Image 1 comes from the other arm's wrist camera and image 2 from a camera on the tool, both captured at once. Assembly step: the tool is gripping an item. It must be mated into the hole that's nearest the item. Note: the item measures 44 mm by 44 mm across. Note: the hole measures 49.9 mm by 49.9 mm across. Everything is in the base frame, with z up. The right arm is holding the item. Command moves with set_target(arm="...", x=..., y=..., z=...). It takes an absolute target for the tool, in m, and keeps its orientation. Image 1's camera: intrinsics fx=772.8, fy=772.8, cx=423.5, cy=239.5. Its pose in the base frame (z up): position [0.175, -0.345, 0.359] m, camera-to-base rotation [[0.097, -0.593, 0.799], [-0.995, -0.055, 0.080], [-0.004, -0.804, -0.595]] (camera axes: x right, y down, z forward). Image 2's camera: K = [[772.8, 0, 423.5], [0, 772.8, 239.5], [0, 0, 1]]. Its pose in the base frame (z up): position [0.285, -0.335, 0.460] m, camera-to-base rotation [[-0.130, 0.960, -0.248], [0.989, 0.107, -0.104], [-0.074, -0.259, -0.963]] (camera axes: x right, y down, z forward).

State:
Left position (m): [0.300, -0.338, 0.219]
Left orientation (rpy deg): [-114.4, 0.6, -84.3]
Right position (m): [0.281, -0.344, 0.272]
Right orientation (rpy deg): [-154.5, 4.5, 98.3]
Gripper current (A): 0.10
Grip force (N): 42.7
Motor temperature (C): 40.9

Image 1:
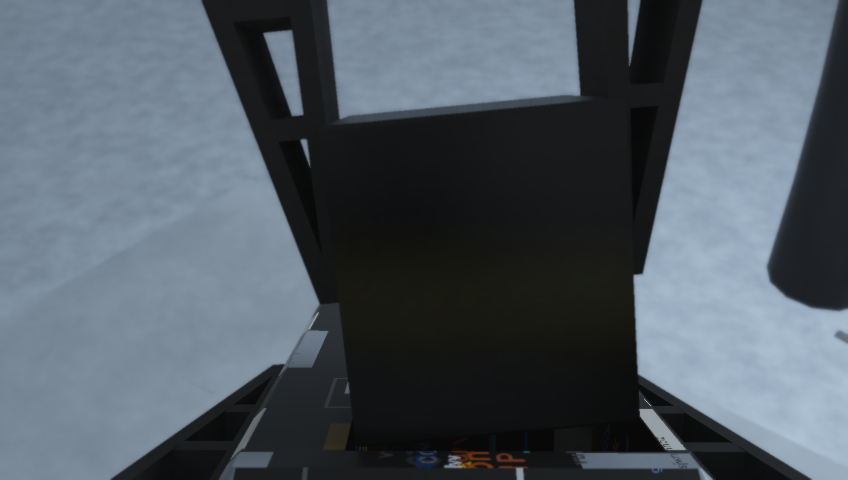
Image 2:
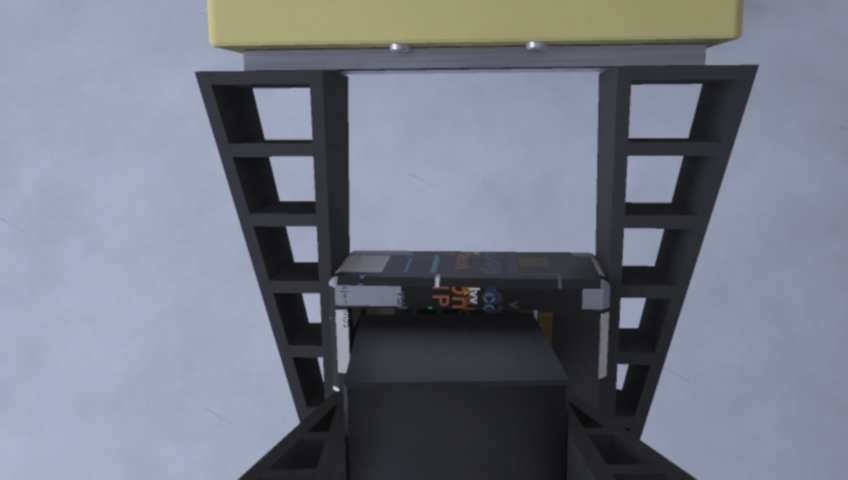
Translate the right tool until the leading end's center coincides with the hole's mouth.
set_target(arm="right", x=0.282, y=-0.345, z=0.268)

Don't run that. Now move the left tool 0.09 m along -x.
set_target(arm="left", x=0.210, y=-0.338, z=0.219)
